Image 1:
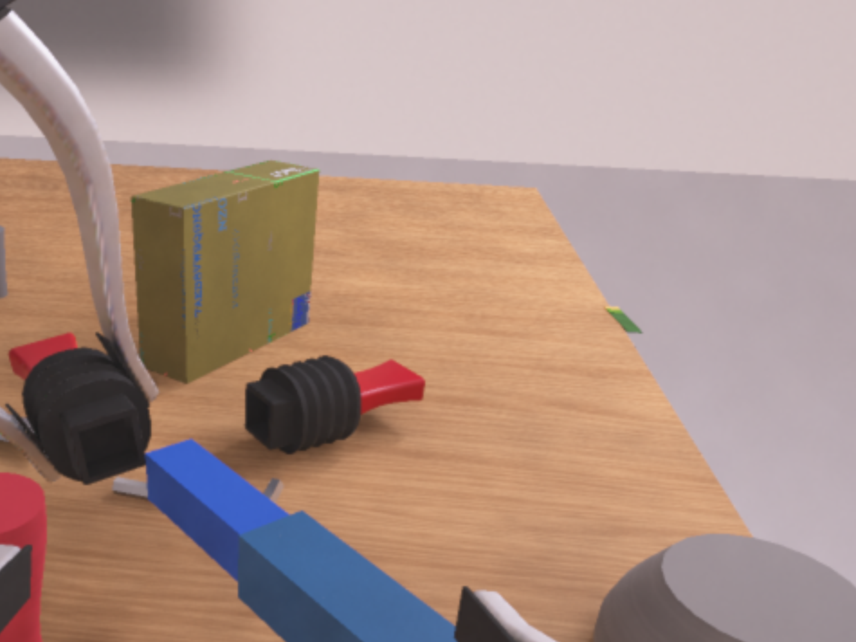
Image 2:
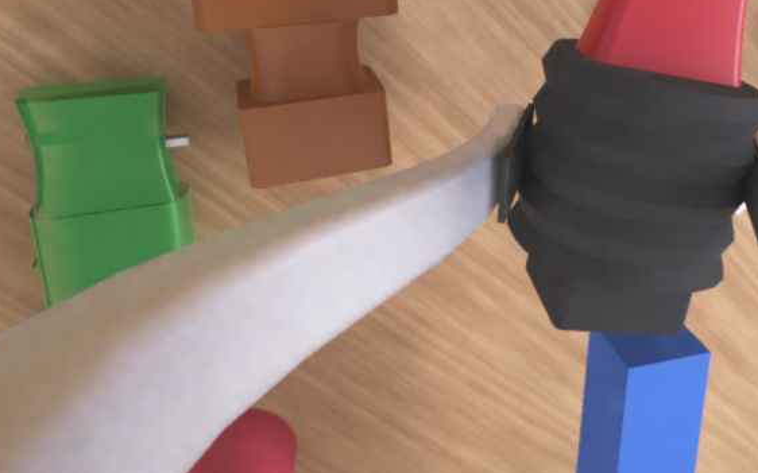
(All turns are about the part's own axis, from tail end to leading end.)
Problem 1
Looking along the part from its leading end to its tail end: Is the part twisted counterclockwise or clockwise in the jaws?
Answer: Clockwise

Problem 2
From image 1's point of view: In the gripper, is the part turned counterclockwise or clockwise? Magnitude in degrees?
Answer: 20° clockwise

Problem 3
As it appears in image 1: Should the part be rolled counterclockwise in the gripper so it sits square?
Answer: Yes
